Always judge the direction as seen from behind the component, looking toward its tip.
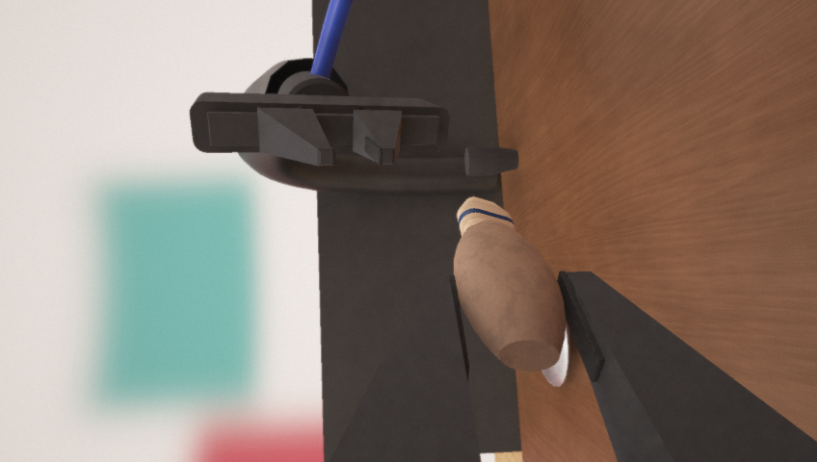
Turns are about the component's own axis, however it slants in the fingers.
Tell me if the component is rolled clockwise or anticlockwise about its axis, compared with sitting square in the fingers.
clockwise
